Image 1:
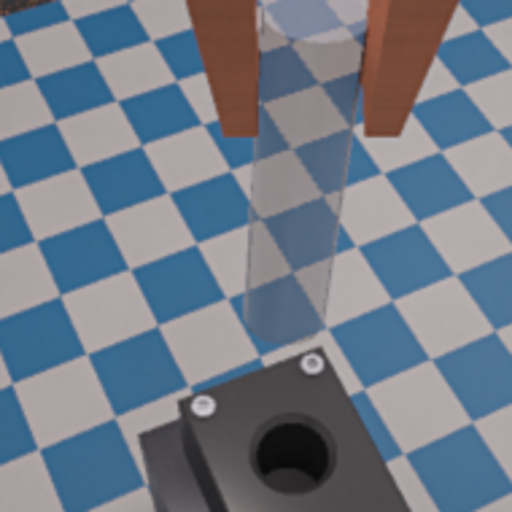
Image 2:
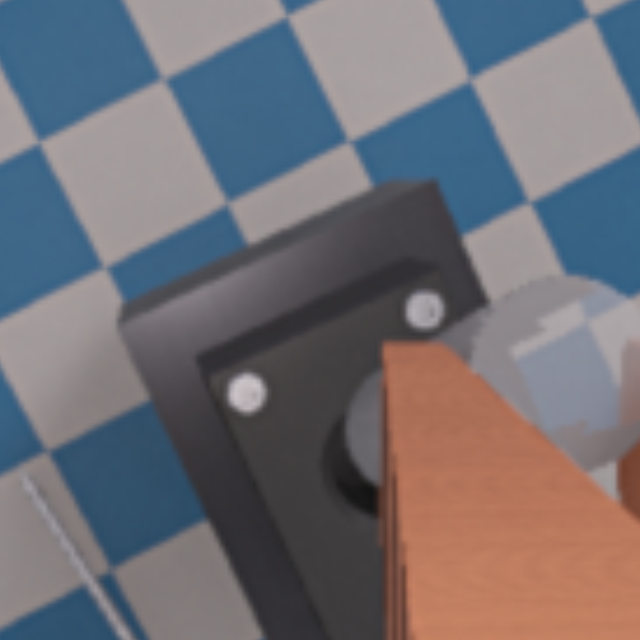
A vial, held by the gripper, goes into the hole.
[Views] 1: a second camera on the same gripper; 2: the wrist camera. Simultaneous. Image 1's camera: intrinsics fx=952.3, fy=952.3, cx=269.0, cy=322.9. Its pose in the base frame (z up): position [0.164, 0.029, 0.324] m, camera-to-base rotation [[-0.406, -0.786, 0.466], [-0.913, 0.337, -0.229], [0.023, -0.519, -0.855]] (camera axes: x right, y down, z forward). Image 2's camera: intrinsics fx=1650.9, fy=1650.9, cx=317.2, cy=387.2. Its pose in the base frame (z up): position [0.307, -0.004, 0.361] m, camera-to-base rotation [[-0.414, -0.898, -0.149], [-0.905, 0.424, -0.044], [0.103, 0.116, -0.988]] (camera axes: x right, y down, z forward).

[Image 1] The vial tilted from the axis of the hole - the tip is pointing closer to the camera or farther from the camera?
closer
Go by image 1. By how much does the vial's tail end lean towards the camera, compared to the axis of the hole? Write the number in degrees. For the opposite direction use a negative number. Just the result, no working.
-12
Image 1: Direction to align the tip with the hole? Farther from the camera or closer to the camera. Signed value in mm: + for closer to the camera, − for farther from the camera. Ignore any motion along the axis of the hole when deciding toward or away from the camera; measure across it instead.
12
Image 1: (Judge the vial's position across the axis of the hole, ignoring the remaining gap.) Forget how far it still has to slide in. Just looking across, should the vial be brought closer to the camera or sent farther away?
closer
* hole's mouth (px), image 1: [293, 452]
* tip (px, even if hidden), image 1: [283, 317]
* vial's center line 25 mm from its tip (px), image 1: [292, 233]
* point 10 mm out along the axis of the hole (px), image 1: [294, 436]
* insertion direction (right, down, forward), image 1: [-0.02, 0.52, 0.85]
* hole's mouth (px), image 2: [390, 464]
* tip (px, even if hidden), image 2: [411, 429]
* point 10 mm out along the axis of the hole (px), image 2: [399, 474]
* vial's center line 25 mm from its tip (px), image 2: [451, 415]
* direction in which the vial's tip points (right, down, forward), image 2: [-0.14, 0.09, 0.99]
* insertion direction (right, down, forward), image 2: [-0.10, -0.12, 0.99]
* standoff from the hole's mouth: 46 mm
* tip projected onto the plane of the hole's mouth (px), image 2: [366, 389]
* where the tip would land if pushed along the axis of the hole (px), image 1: [277, 409]
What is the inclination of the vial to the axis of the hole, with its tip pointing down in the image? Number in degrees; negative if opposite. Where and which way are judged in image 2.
12
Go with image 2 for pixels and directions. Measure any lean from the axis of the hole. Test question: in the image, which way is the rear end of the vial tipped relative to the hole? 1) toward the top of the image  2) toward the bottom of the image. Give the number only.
1
